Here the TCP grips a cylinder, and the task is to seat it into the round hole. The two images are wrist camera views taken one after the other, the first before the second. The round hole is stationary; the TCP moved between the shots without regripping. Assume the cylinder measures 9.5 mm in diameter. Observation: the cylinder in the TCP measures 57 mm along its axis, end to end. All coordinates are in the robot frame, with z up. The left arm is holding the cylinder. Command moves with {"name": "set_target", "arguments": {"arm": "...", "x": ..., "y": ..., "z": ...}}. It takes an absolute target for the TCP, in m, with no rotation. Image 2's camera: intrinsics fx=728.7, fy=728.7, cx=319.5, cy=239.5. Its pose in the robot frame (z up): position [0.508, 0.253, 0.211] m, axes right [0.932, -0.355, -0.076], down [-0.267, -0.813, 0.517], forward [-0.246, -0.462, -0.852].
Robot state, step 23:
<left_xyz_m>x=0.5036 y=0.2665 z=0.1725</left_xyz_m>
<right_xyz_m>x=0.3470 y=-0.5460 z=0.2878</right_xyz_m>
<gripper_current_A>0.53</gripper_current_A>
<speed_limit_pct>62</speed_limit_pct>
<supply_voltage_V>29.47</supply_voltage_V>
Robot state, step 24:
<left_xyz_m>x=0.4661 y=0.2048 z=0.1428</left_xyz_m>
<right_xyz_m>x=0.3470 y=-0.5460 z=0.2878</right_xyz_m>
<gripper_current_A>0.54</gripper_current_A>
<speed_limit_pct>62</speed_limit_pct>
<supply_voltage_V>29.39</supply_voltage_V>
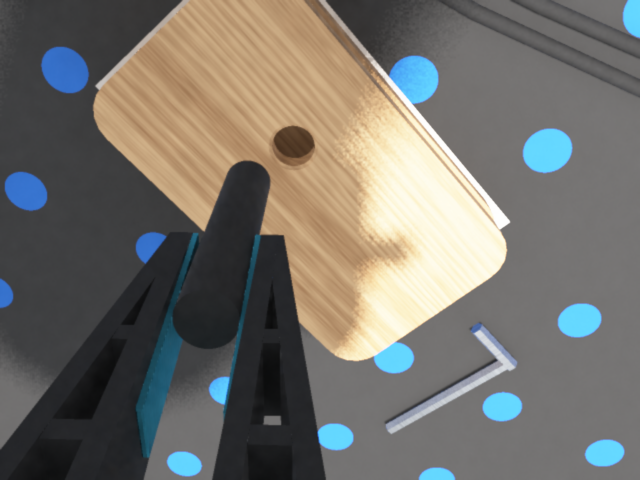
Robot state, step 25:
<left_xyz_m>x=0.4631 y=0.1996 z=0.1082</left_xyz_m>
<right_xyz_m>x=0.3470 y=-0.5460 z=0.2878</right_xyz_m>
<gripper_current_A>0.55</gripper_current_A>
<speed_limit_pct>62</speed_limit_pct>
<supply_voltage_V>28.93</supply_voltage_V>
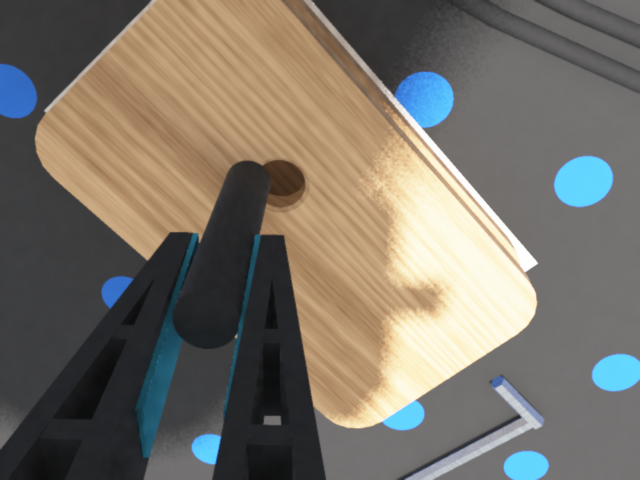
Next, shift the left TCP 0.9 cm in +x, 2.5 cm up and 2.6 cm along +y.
{"name": "set_target", "arguments": {"arm": "left", "x": 0.4721, "y": 0.2256, "z": 0.1332}}
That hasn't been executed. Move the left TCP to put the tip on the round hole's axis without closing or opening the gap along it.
{"name": "set_target", "arguments": {"arm": "left", "x": 0.4688, "y": 0.1963, "z": 0.1079}}
